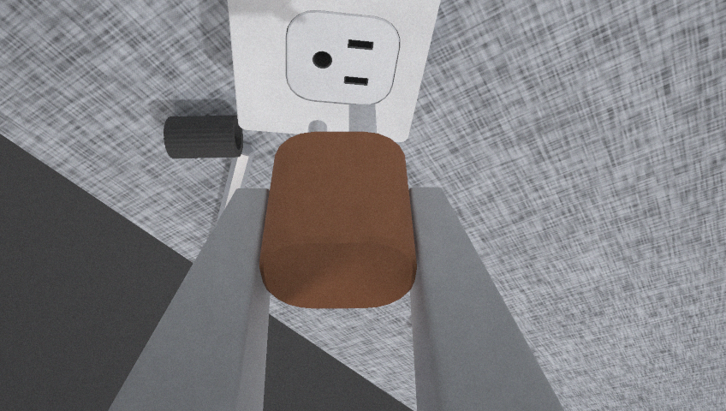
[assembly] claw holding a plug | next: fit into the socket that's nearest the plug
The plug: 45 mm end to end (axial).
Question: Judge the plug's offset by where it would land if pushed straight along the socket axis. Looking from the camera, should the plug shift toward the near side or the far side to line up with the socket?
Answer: Far side
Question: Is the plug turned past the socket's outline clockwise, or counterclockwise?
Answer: counterclockwise
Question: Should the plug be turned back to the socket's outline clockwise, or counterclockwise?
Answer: clockwise
